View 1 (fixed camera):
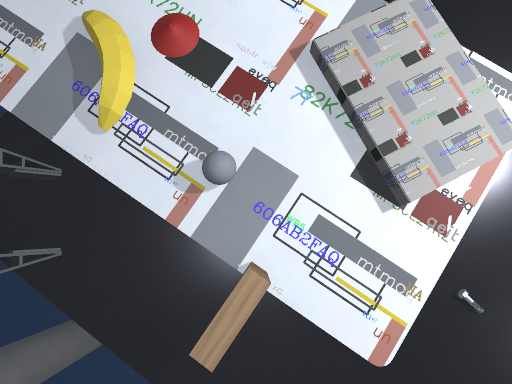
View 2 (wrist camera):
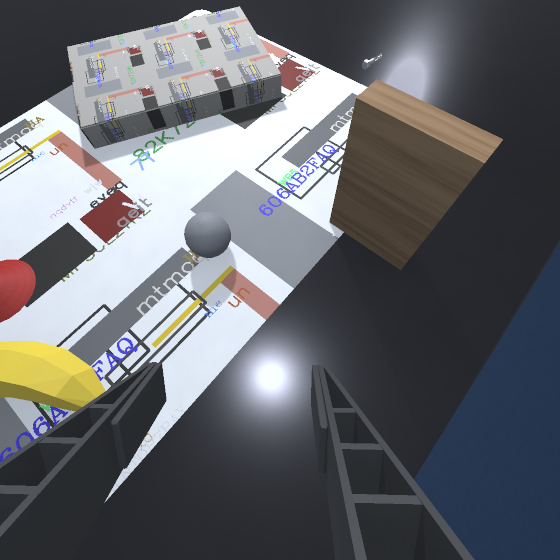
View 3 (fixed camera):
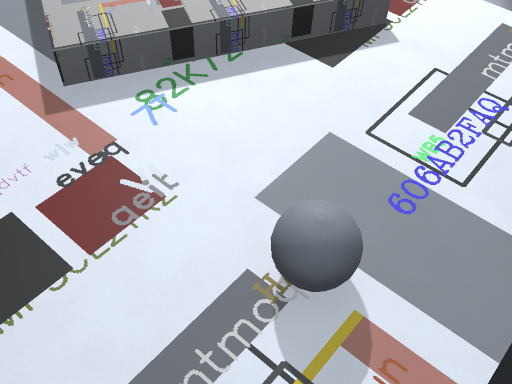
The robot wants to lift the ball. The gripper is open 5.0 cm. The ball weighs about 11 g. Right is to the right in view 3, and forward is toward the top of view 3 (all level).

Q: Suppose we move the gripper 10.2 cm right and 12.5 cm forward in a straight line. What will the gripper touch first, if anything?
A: The tall block
